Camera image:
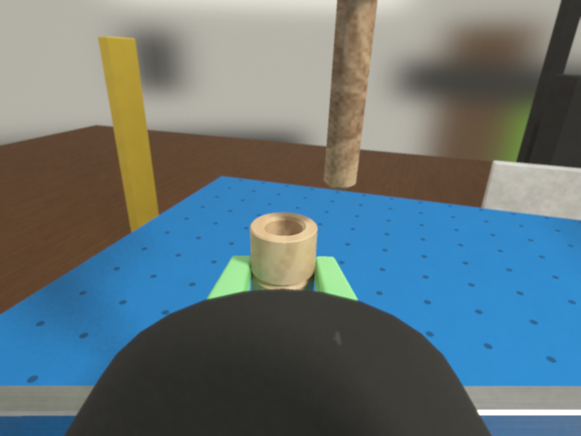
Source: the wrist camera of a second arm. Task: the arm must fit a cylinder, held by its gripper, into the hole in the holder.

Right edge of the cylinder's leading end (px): x=352, y=184

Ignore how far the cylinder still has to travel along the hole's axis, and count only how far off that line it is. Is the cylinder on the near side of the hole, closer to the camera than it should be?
Yes

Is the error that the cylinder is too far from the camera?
No
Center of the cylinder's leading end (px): x=339, y=183
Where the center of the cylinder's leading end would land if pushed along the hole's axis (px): x=335, y=231
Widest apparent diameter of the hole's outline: 38 px
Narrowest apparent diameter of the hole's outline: 17 px
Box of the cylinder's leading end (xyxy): [327, 178, 352, 188]
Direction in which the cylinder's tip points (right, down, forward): [-0.03, 0.88, 0.48]
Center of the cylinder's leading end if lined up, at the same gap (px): x=284, y=178
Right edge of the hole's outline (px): x=303, y=226

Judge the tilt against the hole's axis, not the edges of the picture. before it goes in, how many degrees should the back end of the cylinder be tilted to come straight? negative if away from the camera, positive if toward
-5°

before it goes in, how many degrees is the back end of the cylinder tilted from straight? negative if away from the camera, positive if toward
+5°
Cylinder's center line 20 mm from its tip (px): x=346, y=110
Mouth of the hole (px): x=283, y=225
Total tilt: 5 degrees
